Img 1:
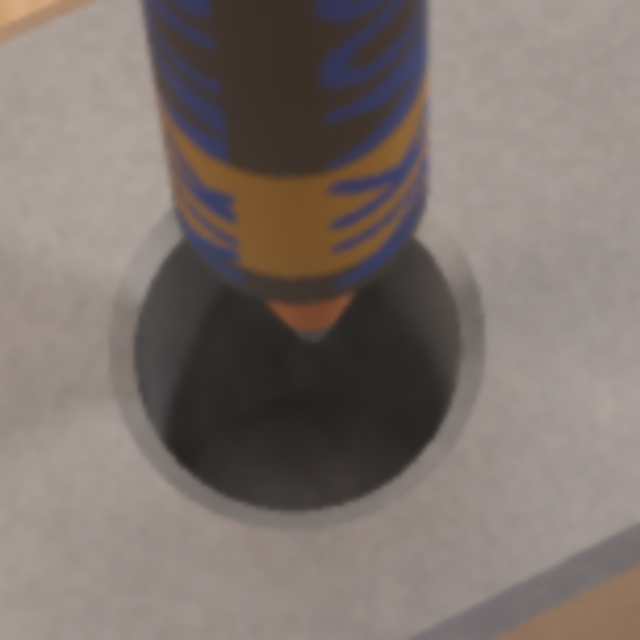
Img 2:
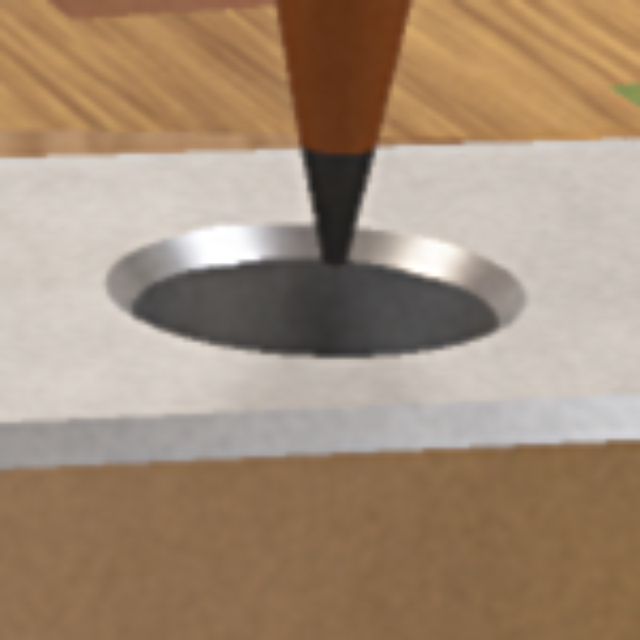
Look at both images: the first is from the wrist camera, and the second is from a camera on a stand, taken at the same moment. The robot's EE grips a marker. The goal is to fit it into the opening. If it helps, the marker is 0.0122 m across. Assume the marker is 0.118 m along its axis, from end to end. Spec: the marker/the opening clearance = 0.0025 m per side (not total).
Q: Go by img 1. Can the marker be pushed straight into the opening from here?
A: Yes. It's lined up and straight, so push it straight in.
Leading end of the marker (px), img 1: [312, 331]
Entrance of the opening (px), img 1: [297, 339]
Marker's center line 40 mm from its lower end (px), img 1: [289, 43]
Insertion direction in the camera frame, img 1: [-0.01, 0.52, 0.85]
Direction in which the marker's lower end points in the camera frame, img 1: [-0.01, 0.53, 0.85]
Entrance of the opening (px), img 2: [316, 289]
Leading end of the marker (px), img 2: [334, 261]
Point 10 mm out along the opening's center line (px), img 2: [322, 81]
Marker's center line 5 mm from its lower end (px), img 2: [337, 158]
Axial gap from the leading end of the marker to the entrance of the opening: 1.4 mm
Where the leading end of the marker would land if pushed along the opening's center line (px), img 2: [333, 291]
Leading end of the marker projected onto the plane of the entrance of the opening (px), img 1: [312, 339]
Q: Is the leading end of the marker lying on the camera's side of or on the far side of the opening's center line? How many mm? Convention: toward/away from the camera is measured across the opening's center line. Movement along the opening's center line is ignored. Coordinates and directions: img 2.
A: Camera's side, 0.2 mm
